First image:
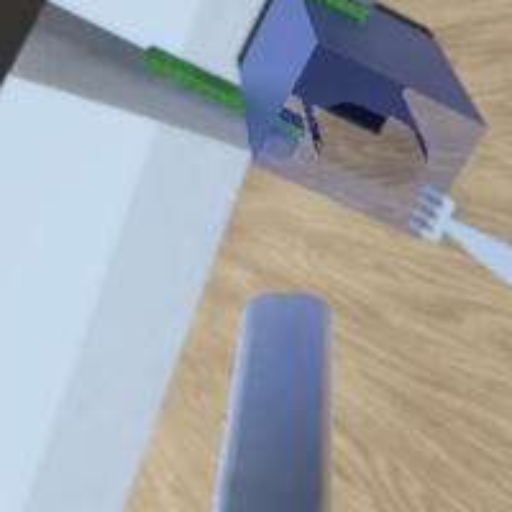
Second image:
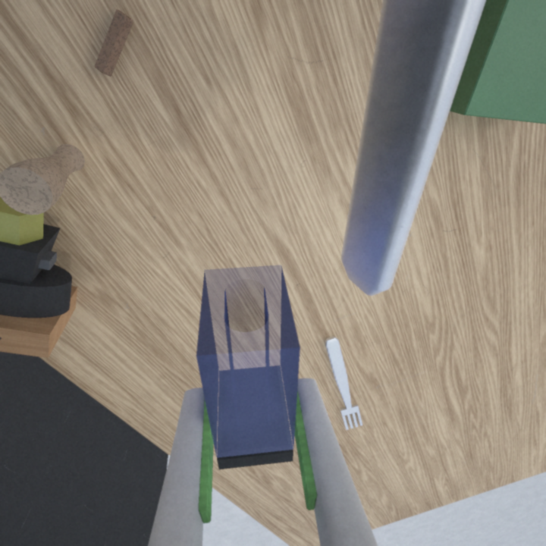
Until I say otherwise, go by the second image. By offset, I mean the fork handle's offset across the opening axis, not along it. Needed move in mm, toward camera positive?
5.4 mm

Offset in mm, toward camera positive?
-5.4 mm

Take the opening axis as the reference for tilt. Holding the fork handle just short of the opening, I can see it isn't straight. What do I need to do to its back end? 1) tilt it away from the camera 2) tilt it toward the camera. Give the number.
1

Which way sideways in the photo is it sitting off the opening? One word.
right

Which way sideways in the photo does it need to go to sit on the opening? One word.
left

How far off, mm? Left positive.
-24.0 mm

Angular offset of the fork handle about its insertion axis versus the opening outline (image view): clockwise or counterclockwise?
counterclockwise

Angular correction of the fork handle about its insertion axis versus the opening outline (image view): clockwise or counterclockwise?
clockwise

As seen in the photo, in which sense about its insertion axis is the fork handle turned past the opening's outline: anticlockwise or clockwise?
anticlockwise
